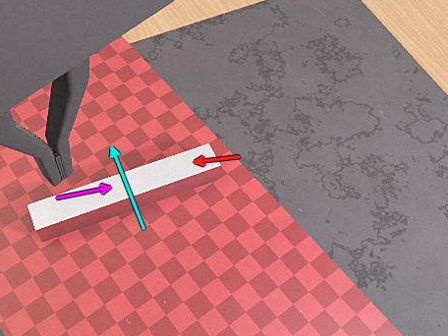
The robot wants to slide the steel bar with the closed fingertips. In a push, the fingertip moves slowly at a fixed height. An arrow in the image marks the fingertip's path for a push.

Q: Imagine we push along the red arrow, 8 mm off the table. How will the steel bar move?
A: It slides along with almost no turn.
